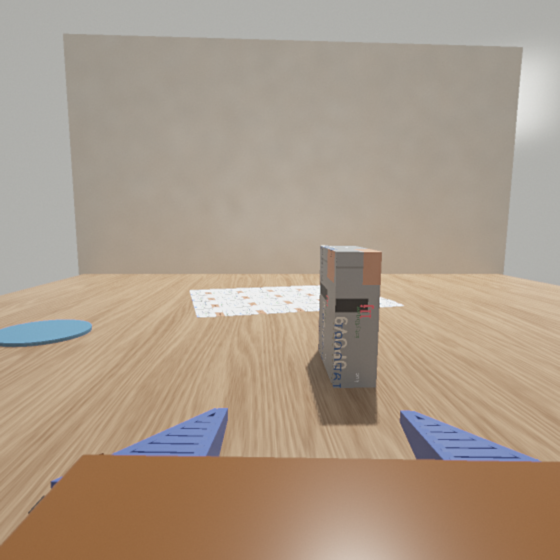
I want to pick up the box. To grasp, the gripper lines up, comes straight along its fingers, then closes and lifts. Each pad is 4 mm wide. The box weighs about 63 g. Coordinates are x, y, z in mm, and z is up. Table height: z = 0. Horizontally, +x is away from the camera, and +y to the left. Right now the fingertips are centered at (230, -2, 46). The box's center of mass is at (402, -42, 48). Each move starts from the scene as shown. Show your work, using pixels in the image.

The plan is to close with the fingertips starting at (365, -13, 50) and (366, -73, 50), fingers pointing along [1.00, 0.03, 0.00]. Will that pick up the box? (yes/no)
Open fingertips: (312, 316) and (397, 316)
Their height above the table: 50 mm
Way in: clear.
The fingers overlap it by 6 mm from their tips.
Width at the pads: 30 mm
Once gripped, the pads press on it head-on.
Weight: about 63 g
Center of mass: (345, 308)
The pads can hold that.
Answer: yes

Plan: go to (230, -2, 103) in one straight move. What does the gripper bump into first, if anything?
Path of the gripper's tip: (313, 415) to (316, 252)
Height above the table: 46 mm to 103 mm
Nothing is in the way.
Answer: Nothing

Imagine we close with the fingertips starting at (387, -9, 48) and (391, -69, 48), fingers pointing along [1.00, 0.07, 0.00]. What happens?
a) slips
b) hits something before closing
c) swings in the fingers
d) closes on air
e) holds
Open fingertips: (305, 312) and (382, 311)
Their height above the table: 48 mm
Way in: clear.
The fingers overlap it by 31 mm from their tips.
Width at the pads: 32 mm
Once gripped, the pads press on it head-on.
Weight: about 63 g
Center of mass: (345, 308)
The pads can hold that.
Answer: e

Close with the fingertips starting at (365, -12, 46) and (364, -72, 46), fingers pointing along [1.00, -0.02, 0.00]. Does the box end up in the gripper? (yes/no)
Open fingertips: (311, 321) and (397, 322)
Their height above the table: 46 mm
Way in: clear.
The fingers overlap it by 6 mm from their tips.
Width at the pads: 30 mm
Once gripped, the pads press on it head-on.
Weight: about 63 g
Center of mass: (345, 308)
The pads can hold that.
Answer: yes

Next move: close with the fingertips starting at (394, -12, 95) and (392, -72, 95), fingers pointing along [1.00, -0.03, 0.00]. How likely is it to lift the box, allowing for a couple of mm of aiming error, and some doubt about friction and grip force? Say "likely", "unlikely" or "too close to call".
Open fingertips: (308, 248) and (388, 249)
Their height above the table: 95 mm
Way in: clear.
The fingers overlap it by 34 mm from their tips.
Width at the pads: 31 mm
Once gripped, the pads press on it head-on.
Weight: about 63 g
Center of mass: (345, 308)
The pads can hold that.
Answer: likely

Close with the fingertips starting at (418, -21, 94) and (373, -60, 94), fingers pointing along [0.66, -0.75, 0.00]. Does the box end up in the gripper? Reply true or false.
Open fingertips: (317, 249) and (380, 253)
Their height above the table: 94 mm
Way in: a finger hits the box at (362, 251).
Answer: false
